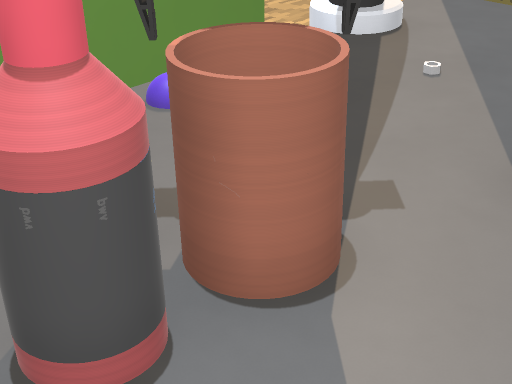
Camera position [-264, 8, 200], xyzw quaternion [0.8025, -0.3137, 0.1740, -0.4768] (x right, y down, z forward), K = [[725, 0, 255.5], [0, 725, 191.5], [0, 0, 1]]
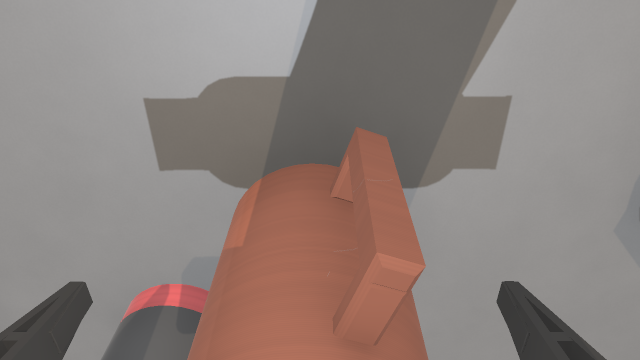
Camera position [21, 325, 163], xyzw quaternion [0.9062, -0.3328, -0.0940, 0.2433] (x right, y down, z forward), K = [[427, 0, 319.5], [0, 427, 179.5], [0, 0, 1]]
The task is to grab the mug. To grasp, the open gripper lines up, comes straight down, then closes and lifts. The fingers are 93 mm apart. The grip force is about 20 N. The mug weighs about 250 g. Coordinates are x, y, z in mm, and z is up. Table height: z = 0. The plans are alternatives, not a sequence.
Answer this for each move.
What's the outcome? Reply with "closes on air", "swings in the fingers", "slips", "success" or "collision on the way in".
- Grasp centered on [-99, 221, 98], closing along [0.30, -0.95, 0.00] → slips
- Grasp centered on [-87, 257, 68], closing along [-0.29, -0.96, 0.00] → collision on the way in
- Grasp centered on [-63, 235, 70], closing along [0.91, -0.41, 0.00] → success
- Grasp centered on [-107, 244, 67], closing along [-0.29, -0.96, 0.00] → slips
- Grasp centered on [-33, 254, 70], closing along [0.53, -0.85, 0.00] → success
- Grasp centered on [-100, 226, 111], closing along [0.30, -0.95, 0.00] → closes on air
